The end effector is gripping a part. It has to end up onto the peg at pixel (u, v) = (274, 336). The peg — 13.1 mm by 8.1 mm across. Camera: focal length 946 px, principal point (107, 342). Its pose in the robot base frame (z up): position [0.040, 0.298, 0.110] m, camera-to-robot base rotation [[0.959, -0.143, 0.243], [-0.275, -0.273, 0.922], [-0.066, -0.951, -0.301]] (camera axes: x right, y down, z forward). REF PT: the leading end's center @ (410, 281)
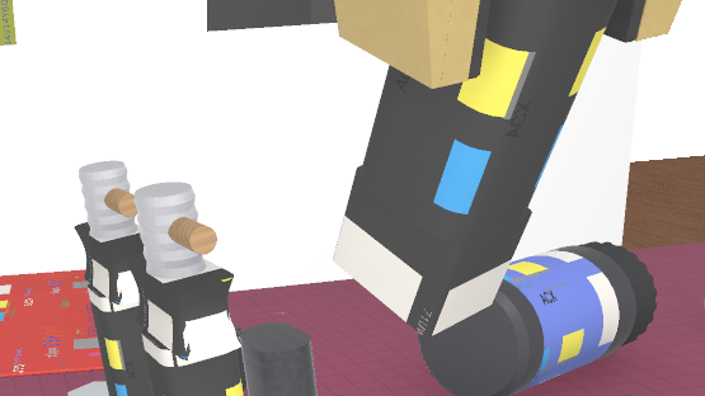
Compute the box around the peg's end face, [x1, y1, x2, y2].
[240, 322, 310, 352]
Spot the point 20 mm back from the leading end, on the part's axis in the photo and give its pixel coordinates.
(455, 153)
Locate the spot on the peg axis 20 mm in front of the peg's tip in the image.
(256, 203)
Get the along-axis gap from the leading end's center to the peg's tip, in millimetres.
9.0
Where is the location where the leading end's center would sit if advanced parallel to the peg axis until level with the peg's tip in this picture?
(415, 345)
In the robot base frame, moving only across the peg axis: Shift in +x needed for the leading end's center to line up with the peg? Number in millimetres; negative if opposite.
-12.6
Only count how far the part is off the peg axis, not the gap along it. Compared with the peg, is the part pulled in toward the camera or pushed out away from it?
Pulled in
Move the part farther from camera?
Yes
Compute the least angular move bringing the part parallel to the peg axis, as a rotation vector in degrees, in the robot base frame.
[-29, -3, -4]
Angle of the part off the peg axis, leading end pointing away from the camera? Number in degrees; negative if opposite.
24.7
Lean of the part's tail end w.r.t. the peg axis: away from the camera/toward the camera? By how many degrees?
24.7 degrees toward
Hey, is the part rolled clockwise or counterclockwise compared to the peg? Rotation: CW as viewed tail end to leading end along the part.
Counterclockwise
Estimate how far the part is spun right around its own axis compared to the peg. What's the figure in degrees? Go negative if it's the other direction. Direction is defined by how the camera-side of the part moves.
14.4
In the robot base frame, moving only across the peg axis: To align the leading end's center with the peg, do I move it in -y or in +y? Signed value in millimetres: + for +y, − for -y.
16.7
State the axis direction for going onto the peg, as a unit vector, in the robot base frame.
[0.12, 0.00, -0.99]
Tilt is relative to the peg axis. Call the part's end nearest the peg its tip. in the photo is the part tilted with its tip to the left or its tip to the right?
left
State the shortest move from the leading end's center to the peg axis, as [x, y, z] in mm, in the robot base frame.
[-12.6, 16.7, -1.6]
